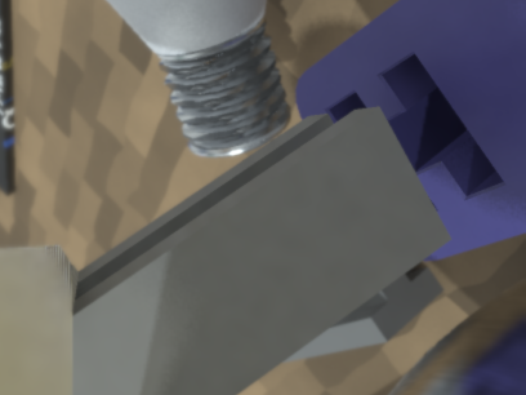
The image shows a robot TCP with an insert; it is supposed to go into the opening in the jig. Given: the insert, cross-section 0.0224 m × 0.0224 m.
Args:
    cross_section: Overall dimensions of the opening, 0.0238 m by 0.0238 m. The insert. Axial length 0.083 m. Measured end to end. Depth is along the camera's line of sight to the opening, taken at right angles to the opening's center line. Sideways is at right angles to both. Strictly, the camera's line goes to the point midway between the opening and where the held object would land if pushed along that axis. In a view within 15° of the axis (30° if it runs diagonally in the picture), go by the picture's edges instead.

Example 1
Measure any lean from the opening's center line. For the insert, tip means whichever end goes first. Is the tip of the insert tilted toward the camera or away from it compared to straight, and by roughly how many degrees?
Toward the camera, 14°
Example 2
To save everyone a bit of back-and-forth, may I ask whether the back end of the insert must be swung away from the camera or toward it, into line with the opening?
Toward
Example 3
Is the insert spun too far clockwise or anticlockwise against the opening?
clockwise
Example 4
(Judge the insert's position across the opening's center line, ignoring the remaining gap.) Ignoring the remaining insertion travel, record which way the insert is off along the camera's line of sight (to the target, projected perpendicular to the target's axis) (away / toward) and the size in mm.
Toward, 3.7 mm
